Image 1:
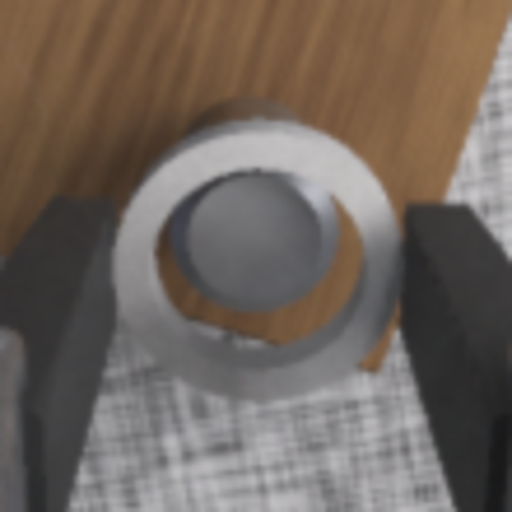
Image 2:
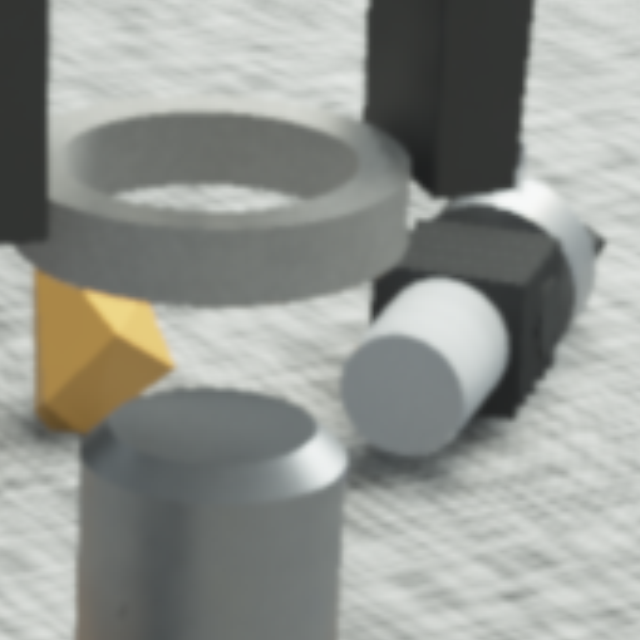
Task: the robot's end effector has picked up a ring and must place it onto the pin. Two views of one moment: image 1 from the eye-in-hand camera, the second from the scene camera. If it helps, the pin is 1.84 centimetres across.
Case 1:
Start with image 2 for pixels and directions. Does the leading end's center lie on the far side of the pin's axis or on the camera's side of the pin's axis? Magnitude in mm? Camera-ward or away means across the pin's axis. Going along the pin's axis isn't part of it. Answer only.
2.2 mm to the far side

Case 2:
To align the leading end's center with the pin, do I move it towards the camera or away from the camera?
Towards
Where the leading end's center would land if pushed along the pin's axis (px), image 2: (201, 412)
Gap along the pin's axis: 12.8 mm

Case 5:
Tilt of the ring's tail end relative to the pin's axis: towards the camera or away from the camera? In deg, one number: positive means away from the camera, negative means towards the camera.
-2
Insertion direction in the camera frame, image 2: [-0.03, 0.97, 0.26]
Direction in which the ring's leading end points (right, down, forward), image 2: [-0.03, 0.96, 0.28]
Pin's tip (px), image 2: (213, 424)
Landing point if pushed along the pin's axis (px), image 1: (255, 218)
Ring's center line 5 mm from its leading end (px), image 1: (259, 269)

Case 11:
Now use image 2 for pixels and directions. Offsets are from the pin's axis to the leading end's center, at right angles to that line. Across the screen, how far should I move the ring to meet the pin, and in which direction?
0.9 mm to the right

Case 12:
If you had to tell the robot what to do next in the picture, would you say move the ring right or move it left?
I'd say move it right.
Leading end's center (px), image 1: (258, 253)
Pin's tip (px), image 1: (255, 239)
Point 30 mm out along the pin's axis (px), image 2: (228, 2)
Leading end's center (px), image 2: (207, 236)
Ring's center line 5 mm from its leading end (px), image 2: (209, 167)

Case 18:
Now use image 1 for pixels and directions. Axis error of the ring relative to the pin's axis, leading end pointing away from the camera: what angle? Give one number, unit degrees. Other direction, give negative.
-1
